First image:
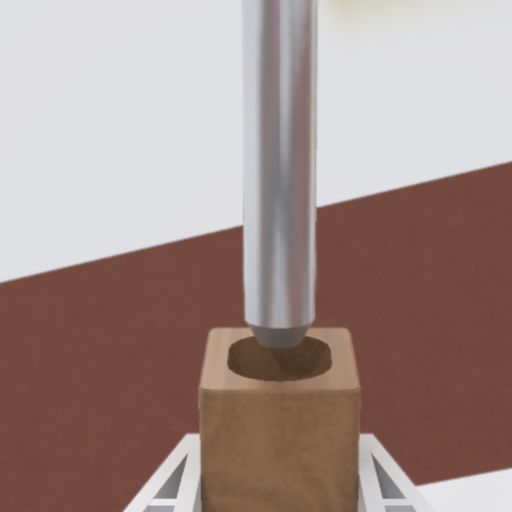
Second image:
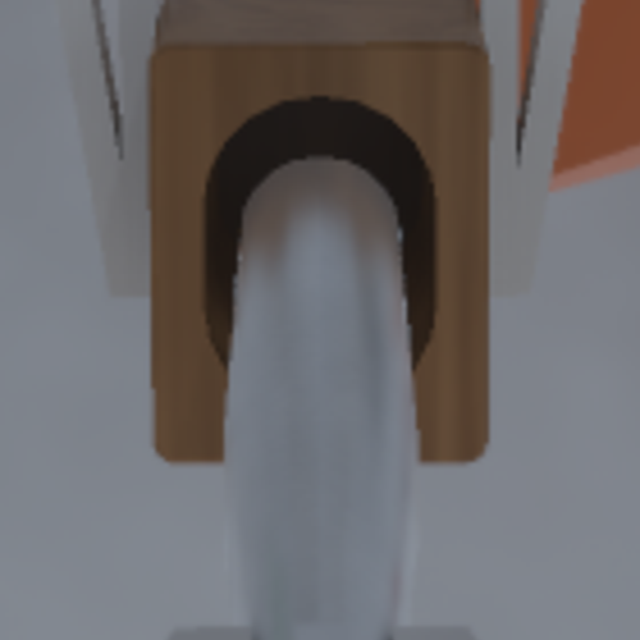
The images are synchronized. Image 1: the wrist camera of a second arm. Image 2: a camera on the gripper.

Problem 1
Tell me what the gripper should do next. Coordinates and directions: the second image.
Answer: It's lined up and straight, so slide it straight in.
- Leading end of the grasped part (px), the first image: [279, 337]
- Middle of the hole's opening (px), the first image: [279, 356]
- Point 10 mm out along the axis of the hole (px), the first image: [279, 289]
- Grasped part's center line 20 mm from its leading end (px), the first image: [279, 199]
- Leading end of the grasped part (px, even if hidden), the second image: [320, 267]
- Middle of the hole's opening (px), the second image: [320, 257]
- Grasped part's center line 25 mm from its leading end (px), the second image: [320, 369]
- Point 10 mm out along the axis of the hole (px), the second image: [320, 294]
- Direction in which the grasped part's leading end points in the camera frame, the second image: [-0.01, -0.21, 0.98]
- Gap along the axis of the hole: 0.0028 m
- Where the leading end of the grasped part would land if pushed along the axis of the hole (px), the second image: [320, 257]
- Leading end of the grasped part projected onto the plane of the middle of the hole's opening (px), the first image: [279, 356]
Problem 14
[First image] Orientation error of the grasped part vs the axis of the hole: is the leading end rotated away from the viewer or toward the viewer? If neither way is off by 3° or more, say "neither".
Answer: neither
